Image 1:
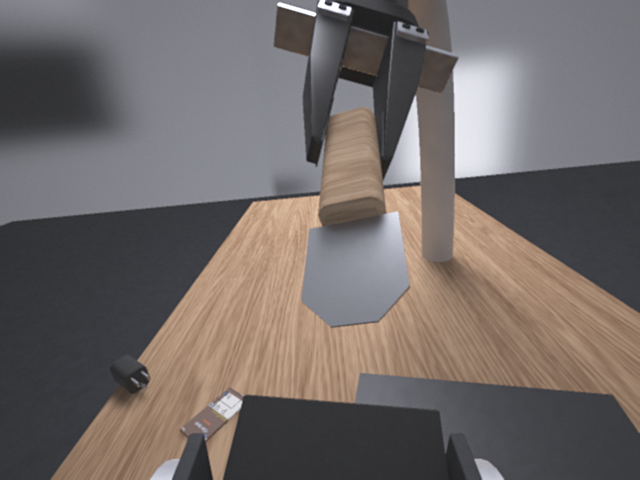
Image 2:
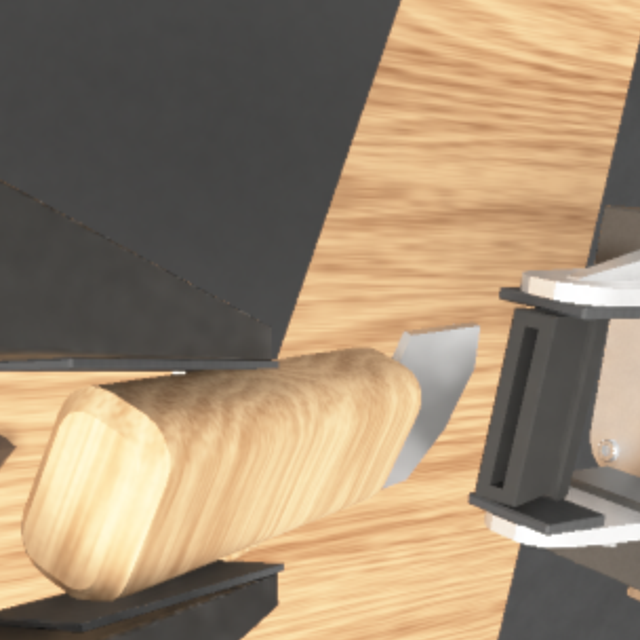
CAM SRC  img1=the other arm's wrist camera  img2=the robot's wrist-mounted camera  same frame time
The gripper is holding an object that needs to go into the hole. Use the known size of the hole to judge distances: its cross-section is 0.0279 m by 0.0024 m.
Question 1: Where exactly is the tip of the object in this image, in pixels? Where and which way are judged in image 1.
[354, 324]
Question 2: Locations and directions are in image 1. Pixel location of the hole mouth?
[339, 408]
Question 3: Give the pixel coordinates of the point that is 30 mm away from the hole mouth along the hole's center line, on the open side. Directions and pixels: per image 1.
[347, 274]
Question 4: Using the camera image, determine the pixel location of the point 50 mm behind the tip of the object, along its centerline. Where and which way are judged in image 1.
[352, 187]
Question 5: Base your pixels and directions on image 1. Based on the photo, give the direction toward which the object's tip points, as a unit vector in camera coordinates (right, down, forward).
[-0.04, 0.71, -0.70]
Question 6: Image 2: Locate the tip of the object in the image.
[458, 397]
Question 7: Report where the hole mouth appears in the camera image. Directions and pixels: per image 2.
[513, 408]
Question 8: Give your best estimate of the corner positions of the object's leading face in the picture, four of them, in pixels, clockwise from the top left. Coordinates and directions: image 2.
[471, 365], [474, 367], [445, 428], [441, 426]
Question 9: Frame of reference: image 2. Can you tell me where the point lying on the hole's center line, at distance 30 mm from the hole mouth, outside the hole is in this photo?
[449, 421]
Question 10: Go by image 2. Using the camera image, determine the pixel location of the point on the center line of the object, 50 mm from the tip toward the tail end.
[308, 438]
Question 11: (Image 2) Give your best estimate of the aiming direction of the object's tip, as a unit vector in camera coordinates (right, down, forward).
[0.47, -0.15, 0.87]
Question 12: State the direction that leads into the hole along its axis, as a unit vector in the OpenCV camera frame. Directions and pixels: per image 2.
[0.47, -0.10, 0.88]
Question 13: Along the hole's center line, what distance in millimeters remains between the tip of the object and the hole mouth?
18.8 mm
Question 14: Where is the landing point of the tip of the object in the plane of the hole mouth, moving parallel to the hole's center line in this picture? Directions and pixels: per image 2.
[497, 391]
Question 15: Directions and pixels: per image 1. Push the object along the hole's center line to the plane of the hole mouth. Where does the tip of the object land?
[351, 415]
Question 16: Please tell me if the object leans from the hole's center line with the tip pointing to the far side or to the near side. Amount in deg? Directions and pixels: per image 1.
0°
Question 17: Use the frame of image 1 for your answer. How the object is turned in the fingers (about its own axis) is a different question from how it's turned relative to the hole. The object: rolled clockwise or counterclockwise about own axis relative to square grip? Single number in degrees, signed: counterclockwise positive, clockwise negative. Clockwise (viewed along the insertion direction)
-30
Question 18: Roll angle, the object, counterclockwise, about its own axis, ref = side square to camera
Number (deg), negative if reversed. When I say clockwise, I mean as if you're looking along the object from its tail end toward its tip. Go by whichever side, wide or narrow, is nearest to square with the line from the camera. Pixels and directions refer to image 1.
-14
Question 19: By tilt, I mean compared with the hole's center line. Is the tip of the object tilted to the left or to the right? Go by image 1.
The tip is tilted to the right.
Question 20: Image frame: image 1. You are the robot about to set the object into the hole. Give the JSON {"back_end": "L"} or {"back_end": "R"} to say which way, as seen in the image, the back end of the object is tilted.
{"back_end": "L"}
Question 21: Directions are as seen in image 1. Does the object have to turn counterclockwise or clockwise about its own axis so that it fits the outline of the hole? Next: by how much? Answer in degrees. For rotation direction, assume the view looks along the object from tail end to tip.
Counterclockwise, 15°
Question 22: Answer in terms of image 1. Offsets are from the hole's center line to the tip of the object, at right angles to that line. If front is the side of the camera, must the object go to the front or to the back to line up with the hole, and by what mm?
To the front, 3.5 mm.
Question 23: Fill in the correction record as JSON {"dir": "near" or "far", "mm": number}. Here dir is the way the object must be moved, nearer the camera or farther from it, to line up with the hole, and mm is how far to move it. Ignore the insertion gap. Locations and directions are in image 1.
{"dir": "near", "mm": 3.5}
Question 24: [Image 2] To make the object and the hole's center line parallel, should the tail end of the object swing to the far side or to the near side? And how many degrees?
Near side, 1°
